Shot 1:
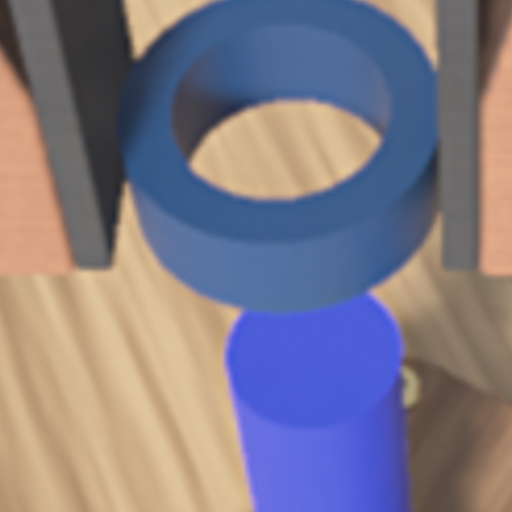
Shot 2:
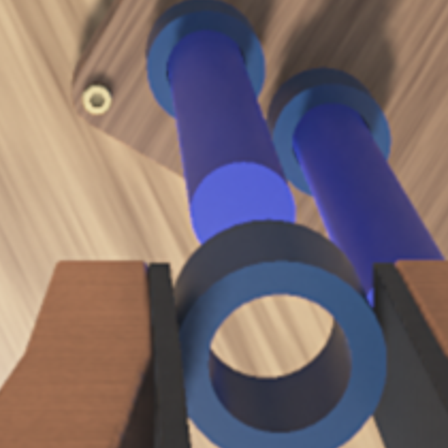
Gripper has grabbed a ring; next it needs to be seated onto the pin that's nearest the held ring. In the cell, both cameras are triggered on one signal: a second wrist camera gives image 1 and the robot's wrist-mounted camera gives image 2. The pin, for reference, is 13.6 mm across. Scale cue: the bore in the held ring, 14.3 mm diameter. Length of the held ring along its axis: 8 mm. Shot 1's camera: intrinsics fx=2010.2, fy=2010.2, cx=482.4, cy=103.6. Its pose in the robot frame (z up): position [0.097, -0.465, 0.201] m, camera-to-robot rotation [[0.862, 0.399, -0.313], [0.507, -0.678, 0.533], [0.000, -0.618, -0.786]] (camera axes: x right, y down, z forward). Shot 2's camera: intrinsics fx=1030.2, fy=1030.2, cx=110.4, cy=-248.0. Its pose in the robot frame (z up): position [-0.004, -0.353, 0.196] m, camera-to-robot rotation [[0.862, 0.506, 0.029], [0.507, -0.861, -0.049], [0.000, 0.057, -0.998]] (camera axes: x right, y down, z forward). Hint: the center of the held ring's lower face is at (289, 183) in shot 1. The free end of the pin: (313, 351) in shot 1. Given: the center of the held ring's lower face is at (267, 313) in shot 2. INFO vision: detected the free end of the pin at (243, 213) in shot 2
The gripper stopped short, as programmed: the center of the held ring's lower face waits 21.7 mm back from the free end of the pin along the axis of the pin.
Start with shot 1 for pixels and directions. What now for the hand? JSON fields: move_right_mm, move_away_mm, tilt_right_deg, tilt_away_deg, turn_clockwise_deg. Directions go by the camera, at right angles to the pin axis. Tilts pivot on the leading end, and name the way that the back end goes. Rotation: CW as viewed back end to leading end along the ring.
{"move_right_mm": 0.1, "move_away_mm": -0.3, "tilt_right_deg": 0, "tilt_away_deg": 0, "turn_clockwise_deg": 0}
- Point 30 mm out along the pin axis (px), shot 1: (282, 112)
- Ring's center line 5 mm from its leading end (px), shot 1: (284, 140)
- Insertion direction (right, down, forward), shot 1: [0.00, 0.62, 0.79]
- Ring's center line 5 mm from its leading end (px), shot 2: (274, 342)
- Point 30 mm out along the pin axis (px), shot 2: (281, 365)
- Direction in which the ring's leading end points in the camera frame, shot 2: [0.00, -0.06, 1.00]
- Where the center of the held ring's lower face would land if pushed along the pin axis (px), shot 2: (241, 212)
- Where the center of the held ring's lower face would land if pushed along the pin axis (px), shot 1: (311, 348)
